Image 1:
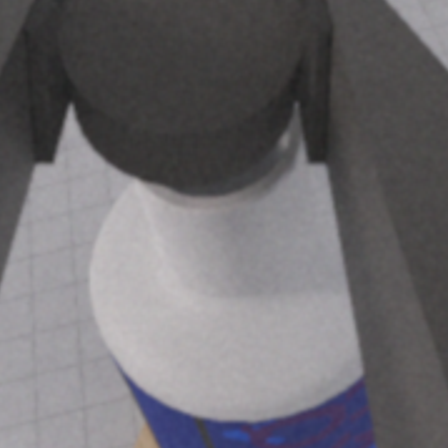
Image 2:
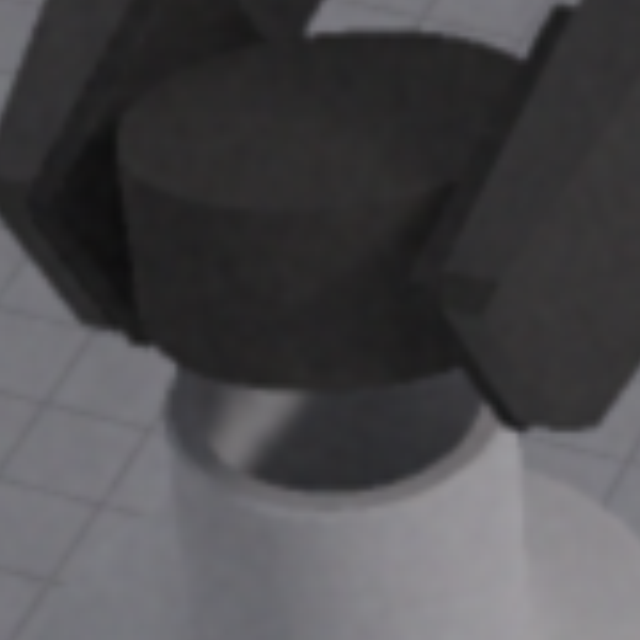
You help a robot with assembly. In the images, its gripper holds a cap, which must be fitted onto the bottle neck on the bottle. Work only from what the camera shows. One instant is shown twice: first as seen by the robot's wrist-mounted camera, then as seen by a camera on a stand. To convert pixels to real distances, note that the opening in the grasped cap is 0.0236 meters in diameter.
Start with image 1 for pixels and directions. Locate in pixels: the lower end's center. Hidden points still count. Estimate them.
[184, 85]
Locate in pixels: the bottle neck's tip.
[215, 136]
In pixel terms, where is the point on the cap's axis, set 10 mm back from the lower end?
[182, 38]
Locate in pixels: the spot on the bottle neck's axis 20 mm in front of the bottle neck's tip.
[183, 23]
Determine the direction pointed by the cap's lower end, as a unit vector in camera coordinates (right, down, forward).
[0.00, 0.58, 0.81]
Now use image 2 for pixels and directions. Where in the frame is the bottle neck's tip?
[339, 395]
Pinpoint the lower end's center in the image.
[353, 297]
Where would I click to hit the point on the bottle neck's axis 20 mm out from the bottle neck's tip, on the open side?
[318, 156]
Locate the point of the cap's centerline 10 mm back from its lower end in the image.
[336, 153]
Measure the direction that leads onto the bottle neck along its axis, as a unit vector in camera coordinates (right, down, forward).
[0.04, 0.68, 0.73]
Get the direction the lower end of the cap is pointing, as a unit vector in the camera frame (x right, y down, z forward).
[0.09, 0.84, 0.53]
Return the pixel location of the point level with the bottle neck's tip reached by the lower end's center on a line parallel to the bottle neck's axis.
[362, 408]
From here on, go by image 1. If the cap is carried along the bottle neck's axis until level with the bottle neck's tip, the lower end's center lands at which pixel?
[199, 136]
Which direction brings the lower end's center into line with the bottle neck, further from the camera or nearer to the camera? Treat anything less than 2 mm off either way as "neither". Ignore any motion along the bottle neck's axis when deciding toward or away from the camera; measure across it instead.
neither
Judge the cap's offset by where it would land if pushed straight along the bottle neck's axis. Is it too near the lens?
No
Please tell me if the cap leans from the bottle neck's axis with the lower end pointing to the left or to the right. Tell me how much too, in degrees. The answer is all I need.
Left, 7.5°
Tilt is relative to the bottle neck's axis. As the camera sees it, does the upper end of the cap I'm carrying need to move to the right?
No
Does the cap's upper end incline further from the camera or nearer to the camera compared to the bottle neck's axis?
Nearer
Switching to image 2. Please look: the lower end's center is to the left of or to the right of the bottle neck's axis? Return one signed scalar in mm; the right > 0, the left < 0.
1
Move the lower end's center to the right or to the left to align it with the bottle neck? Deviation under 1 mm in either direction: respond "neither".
Left
